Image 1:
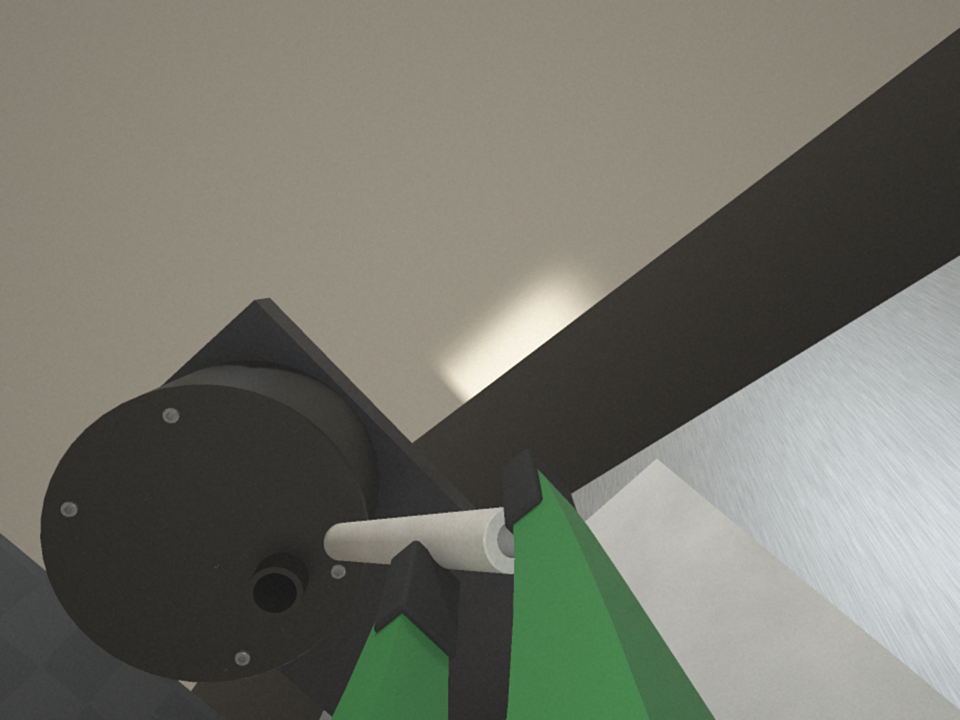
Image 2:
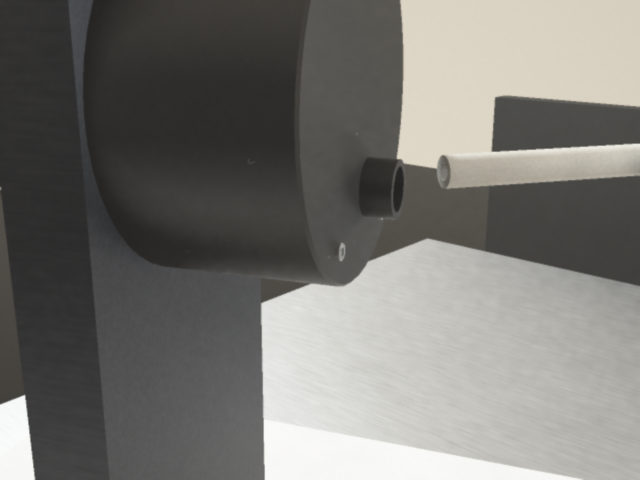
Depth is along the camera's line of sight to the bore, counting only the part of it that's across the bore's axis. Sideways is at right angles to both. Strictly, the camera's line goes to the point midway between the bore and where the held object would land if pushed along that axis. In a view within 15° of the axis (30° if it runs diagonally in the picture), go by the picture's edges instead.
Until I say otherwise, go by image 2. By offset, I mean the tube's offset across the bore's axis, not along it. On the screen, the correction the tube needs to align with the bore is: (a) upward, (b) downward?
(b) downward

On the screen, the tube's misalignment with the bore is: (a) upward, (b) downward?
(a) upward

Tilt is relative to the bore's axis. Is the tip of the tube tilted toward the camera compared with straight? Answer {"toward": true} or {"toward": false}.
{"toward": true}

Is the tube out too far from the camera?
Yes

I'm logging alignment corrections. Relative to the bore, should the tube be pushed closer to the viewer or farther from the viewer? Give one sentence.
It should be pushed closer to the viewer.

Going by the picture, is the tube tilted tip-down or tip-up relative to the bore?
tip-down

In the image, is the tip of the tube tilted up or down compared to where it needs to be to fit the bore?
down

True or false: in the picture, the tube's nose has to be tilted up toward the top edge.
True
